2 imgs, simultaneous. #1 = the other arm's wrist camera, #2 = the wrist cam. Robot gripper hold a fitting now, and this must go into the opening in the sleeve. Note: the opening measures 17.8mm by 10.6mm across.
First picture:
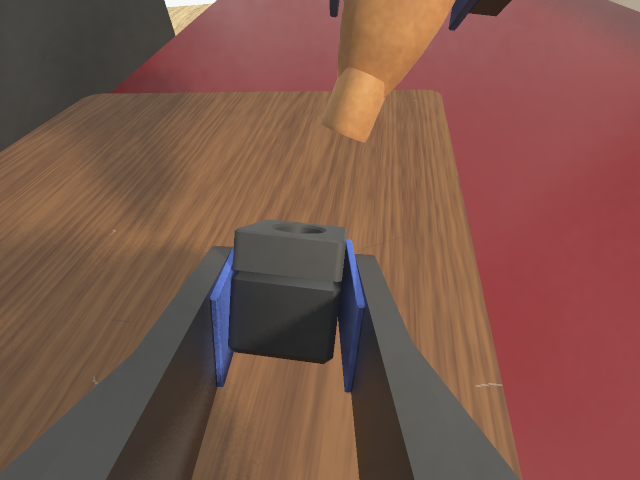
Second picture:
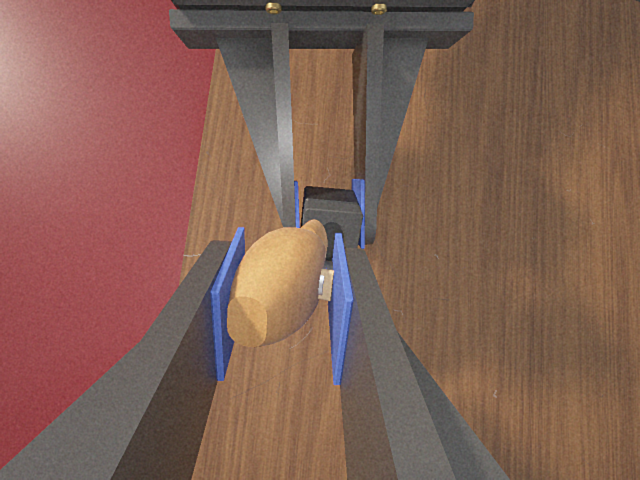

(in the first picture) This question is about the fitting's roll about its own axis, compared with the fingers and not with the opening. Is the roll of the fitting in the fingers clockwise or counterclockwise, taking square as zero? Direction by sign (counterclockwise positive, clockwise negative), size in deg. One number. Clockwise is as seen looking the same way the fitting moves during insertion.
-1

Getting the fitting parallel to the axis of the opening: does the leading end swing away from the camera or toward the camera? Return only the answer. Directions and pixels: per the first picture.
toward

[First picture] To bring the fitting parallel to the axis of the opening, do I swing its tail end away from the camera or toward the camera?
away

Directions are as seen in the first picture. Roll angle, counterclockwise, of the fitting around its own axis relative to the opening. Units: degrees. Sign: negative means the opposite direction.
2

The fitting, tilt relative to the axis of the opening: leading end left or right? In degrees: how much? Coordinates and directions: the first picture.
16° left

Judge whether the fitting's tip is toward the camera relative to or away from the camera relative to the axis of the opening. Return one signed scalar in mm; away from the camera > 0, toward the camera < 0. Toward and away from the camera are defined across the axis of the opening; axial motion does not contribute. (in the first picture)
-11.0

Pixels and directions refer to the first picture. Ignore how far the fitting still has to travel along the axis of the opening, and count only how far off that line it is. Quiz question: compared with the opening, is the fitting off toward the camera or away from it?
Toward it

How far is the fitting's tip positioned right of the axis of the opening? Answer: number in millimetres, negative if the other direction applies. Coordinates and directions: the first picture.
6.7
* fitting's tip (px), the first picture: (343, 133)
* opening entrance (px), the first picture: (299, 228)
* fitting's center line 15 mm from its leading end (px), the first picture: (379, 44)
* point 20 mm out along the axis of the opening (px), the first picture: (308, 132)
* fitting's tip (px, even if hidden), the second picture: (313, 245)
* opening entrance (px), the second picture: (329, 245)
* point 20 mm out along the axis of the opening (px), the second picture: (334, 277)
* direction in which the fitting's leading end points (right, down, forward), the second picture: [0.23, -0.27, 0.94]
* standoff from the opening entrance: 18.9 mm
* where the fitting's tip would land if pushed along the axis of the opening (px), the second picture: (311, 218)
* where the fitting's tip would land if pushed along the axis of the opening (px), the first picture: (332, 237)

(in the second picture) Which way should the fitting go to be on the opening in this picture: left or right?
right

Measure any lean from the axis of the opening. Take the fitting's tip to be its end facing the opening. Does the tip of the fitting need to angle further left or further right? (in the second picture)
Further left

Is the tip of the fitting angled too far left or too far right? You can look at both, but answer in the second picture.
Too far right
